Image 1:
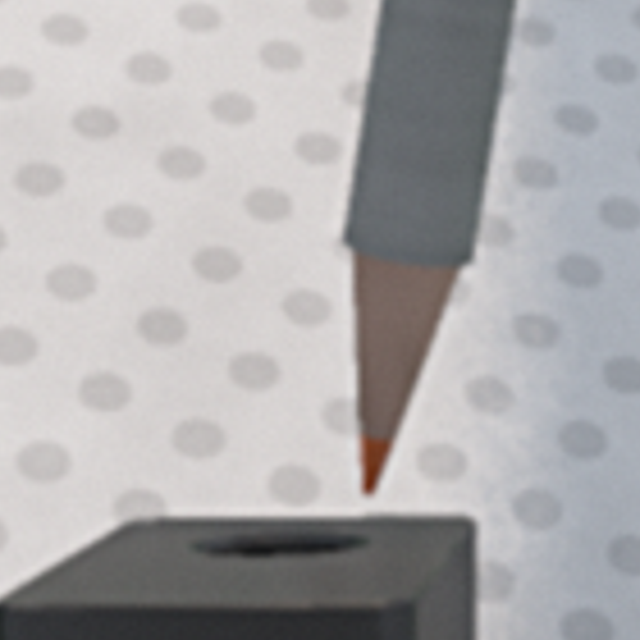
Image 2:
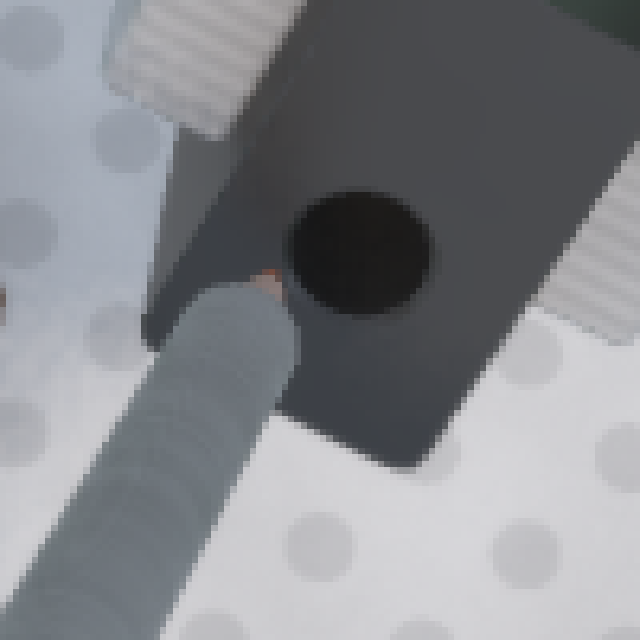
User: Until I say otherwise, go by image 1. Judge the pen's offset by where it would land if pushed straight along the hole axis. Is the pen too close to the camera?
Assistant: No.
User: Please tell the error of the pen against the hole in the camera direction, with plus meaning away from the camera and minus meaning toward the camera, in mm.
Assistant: +1.9 mm
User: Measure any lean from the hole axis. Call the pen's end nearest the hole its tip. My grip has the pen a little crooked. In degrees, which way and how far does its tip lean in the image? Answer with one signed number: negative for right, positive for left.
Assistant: 9.3°
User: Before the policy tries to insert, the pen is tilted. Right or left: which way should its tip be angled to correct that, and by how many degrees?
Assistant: Right, 9.3 degrees
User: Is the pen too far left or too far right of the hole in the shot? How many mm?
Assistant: Right, 5.1 mm
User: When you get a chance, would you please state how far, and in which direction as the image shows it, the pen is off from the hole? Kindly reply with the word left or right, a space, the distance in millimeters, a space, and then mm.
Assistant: right 5.1 mm
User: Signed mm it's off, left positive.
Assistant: -5.1 mm
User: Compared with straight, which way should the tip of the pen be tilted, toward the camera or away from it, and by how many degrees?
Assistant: Toward the camera, 9.9°
